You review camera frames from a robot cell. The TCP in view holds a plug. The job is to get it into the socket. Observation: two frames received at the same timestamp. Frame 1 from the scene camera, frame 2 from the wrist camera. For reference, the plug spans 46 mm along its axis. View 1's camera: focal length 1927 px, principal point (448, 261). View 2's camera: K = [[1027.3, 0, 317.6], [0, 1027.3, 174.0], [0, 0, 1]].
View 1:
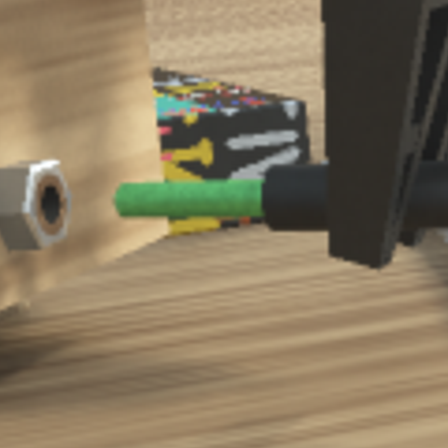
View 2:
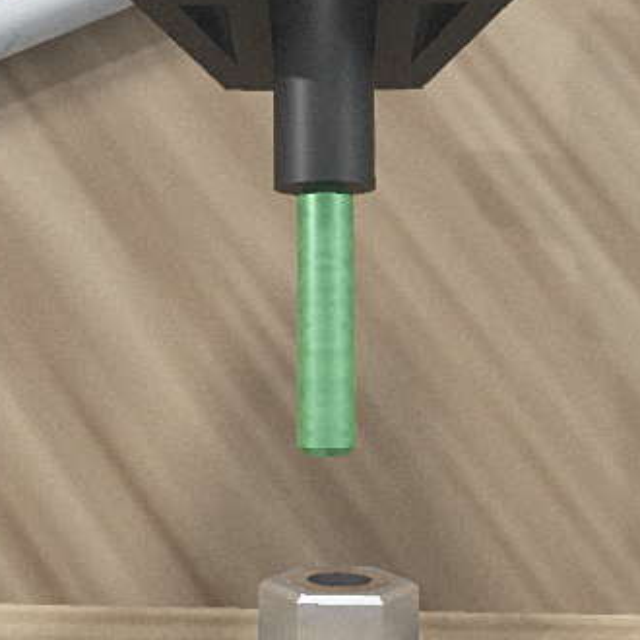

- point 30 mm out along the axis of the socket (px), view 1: (304, 196)
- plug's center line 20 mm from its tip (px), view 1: (291, 197)
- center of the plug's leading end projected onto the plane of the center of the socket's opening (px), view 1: (54, 203)

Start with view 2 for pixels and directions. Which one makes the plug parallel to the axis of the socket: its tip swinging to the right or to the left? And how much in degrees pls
1° left
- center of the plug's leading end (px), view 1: (119, 200)
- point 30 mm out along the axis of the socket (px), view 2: (343, 131)
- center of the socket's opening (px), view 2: (339, 579)
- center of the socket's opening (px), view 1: (50, 204)
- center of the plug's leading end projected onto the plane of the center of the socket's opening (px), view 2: (325, 579)

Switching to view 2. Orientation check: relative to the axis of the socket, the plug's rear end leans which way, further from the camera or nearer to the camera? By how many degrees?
1° further
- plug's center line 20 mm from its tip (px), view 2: (324, 161)
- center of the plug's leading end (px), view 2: (326, 454)

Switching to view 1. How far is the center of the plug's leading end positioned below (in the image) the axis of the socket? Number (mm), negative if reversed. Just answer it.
0

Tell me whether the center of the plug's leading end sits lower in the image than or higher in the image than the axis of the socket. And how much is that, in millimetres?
0 mm

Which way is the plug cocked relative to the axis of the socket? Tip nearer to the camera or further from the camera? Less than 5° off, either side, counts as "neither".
neither

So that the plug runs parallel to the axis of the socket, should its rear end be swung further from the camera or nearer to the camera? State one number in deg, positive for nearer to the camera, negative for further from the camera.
1
